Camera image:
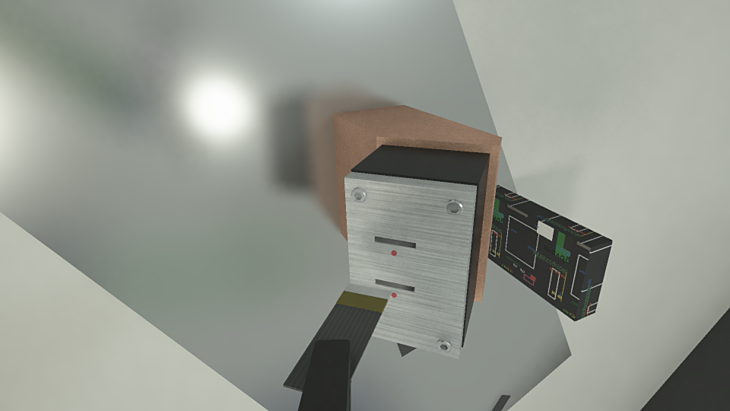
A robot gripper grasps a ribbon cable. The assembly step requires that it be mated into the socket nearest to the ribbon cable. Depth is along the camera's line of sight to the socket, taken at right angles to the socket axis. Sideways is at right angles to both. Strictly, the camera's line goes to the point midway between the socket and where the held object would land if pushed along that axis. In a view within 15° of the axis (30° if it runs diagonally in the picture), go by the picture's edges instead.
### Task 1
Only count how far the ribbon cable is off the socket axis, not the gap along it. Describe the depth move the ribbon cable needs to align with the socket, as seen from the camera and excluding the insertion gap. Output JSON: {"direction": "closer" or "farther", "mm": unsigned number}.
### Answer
{"direction": "closer", "mm": 4.9}

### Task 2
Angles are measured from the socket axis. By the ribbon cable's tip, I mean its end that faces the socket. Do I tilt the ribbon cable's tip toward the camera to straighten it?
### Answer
Yes.

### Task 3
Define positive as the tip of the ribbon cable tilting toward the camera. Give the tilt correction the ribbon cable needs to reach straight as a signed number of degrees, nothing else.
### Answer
2.0

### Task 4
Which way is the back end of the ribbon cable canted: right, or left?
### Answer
It's canted right.

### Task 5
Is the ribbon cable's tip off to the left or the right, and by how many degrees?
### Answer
The left, 1.9°

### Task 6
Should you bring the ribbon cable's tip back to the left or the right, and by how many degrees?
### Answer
The right, 1.9°
